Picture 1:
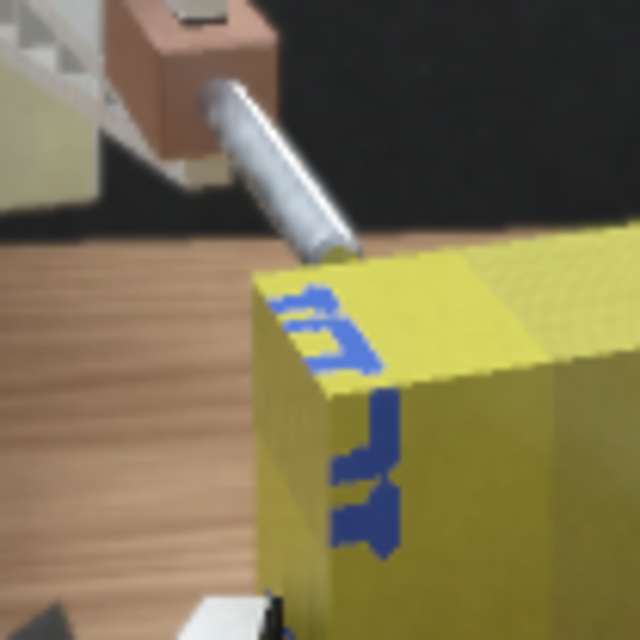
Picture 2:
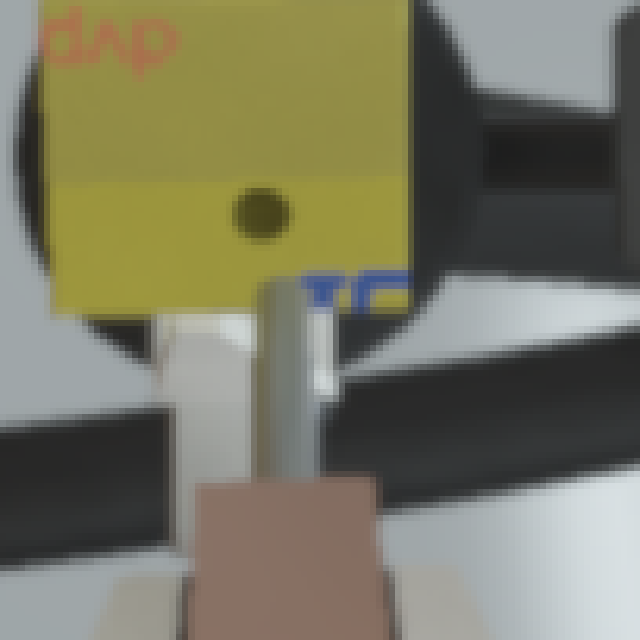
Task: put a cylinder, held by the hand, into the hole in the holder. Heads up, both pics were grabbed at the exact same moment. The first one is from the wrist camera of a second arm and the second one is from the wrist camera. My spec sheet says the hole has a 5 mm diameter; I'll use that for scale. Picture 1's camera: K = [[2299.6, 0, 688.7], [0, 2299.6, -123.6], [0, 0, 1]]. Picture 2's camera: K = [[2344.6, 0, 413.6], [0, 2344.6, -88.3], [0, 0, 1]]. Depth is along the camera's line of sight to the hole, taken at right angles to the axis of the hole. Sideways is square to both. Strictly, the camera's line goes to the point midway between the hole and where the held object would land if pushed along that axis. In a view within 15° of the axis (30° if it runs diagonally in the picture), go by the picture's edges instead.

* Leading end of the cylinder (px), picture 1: (338, 266)
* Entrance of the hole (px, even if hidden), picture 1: (402, 449)
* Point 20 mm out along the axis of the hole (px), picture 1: (319, 326)
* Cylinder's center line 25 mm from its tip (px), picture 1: (255, 151)
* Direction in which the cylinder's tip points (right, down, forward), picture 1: [0.40, 0.22, -0.89]
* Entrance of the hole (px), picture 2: (261, 214)
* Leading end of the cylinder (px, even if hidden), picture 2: (281, 299)
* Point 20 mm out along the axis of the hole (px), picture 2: (256, 307)
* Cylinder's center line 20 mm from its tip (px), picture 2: (283, 418)
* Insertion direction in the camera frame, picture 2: [-0.04, -0.23, 0.97]
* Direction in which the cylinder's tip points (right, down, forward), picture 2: [-0.06, -0.24, 0.97]
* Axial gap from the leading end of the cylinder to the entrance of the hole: 25 mm
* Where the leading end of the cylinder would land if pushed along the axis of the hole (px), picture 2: (284, 183)
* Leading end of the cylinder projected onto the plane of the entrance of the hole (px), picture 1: (445, 411)

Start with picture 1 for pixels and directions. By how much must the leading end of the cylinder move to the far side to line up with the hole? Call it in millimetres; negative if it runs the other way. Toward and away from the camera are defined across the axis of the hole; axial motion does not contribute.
0

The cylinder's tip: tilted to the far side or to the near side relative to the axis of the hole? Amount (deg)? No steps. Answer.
1° to the far side

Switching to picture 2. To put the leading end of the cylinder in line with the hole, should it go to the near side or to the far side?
Far side

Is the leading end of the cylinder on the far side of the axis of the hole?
No
